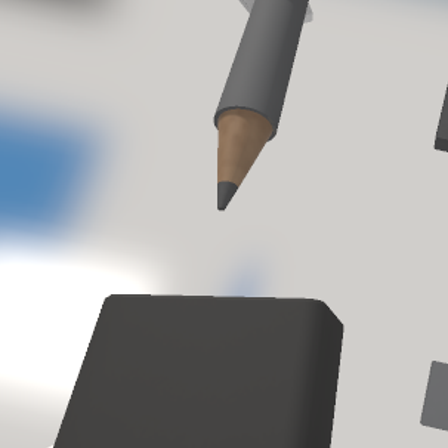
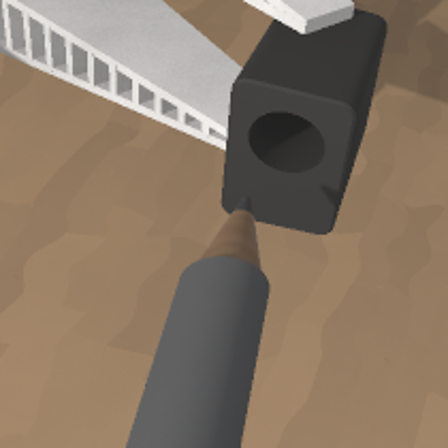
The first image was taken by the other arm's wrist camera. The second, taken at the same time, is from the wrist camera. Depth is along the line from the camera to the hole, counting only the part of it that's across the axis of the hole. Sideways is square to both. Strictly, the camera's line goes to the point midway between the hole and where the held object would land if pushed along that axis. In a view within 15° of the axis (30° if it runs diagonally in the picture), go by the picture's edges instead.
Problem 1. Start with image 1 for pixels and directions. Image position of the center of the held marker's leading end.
(221, 209)
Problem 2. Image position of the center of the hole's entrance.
(204, 309)
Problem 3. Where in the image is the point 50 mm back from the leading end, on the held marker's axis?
(269, 44)
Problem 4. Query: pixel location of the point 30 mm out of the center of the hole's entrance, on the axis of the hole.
(239, 167)
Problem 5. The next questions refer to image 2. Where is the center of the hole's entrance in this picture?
(286, 143)
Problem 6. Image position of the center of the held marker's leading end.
(247, 198)
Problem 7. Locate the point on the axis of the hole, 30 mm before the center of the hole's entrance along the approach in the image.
(240, 244)
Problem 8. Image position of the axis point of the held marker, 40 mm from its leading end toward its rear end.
(201, 380)
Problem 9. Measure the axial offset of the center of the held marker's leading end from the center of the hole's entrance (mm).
19.4 mm
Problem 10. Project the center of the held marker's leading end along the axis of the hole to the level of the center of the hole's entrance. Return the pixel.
(276, 137)
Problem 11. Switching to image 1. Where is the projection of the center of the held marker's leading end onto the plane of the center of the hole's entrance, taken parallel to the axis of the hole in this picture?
(195, 307)
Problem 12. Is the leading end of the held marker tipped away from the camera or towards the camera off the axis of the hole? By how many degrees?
Towards, 8°
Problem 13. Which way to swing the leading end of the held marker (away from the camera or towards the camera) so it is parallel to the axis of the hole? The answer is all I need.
Away
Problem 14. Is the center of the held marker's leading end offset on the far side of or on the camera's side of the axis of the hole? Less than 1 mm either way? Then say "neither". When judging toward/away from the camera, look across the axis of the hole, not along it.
Camera's side
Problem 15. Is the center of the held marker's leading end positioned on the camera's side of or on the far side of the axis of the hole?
Camera's side
